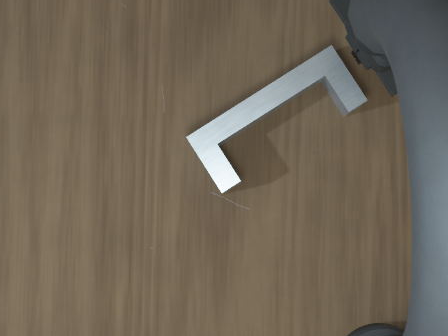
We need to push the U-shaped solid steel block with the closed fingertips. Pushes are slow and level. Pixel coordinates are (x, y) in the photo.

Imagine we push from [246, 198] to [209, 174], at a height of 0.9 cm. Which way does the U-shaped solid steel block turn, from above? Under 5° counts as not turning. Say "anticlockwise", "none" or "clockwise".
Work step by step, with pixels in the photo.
In the photo, it goes mostly left.
The center of mass is at [270, 112].
The push's line passes below the center of mass.
Pushing left, below the center of mass, turns it clockwise.
Answer: clockwise
